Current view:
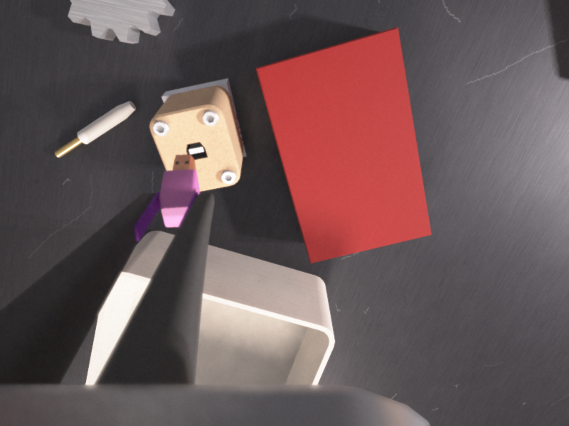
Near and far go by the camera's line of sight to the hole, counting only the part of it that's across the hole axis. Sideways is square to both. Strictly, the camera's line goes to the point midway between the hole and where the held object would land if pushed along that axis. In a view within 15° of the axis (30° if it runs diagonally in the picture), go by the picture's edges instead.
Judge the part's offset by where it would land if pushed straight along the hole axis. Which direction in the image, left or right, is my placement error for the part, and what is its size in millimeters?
Left, 3 mm
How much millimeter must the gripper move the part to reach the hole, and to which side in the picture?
3 mm to the right
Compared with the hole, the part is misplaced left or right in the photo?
Left
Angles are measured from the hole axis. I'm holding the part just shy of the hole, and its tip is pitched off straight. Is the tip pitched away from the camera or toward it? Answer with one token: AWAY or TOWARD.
TOWARD
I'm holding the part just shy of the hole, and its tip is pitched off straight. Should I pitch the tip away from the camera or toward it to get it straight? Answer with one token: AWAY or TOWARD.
AWAY
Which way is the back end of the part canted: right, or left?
It's canted right.
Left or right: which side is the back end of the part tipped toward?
Right
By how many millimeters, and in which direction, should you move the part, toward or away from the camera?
5 mm away from the camera
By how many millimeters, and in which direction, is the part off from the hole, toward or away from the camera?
5 mm toward the camera
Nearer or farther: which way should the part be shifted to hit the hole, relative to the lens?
Farther
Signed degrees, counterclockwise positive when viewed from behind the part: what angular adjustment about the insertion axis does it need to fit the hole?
+11
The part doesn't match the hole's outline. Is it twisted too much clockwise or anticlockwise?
clockwise
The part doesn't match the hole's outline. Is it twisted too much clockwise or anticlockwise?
clockwise
